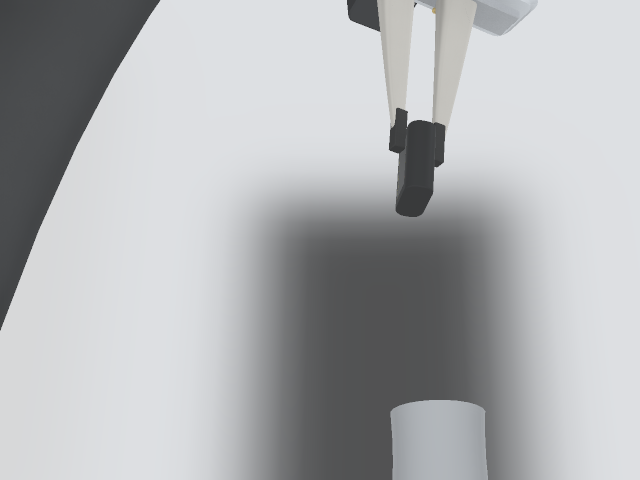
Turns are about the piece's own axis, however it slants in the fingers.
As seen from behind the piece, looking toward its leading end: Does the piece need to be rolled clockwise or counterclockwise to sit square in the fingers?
counterclockwise
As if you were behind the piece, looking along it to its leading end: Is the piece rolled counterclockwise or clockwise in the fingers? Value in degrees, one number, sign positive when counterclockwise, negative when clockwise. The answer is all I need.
-18
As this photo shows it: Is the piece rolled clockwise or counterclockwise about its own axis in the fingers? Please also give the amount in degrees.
counterclockwise, 18°
